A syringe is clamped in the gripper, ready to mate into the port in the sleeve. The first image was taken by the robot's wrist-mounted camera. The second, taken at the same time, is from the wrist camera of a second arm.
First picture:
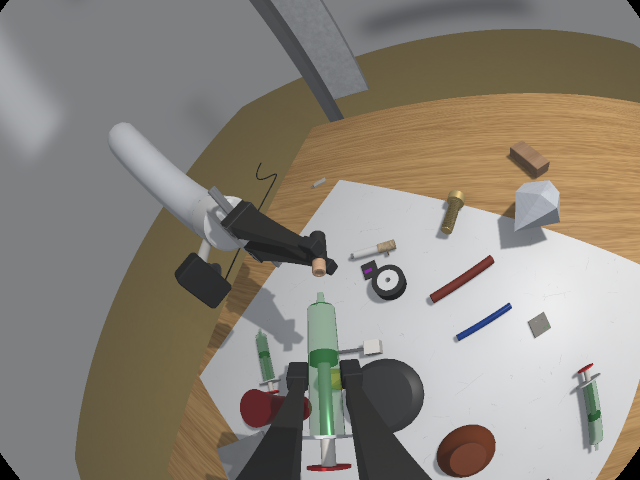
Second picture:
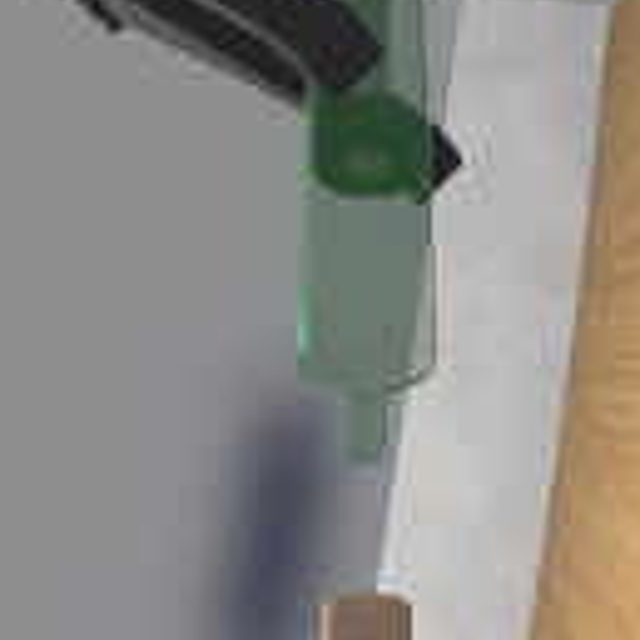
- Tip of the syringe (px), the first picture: (320, 293)
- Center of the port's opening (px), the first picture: (319, 273)
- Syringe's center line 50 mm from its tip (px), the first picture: (324, 373)
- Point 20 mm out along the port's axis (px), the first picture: (320, 298)
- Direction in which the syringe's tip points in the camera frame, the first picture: [-0.03, -0.64, 0.76]
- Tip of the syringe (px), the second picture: (366, 457)
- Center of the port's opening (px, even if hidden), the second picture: (366, 603)
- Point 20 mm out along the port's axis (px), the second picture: (366, 428)
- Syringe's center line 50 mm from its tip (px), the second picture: (366, 97)
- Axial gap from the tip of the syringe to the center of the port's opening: 17 mm
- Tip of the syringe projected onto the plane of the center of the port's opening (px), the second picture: (366, 603)
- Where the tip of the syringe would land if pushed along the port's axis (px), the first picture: (319, 273)
